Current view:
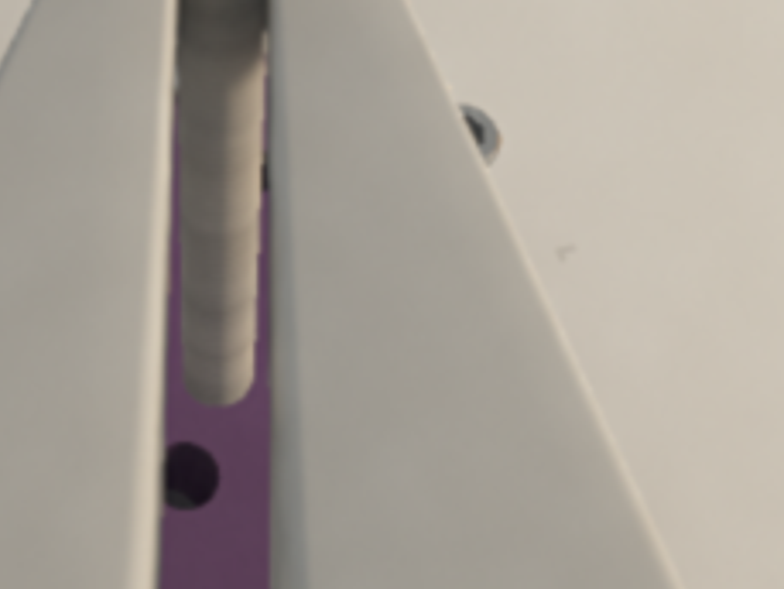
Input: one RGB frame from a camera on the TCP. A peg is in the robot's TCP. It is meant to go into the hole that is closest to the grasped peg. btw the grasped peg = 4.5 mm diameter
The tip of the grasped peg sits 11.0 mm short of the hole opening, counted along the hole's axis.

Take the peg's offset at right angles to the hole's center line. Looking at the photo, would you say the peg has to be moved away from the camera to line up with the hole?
No
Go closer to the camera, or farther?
Closer.
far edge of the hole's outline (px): (197, 444)
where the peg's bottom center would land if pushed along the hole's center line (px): (186, 454)
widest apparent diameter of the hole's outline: 71 px
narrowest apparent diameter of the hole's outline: 68 px
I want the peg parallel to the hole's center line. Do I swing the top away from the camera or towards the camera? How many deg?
4° away
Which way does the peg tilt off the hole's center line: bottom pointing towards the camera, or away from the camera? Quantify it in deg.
4° away
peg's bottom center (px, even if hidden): (217, 377)
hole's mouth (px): (185, 475)
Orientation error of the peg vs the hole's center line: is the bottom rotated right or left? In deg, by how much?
10° right
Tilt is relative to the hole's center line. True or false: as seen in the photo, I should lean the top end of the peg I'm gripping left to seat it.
False
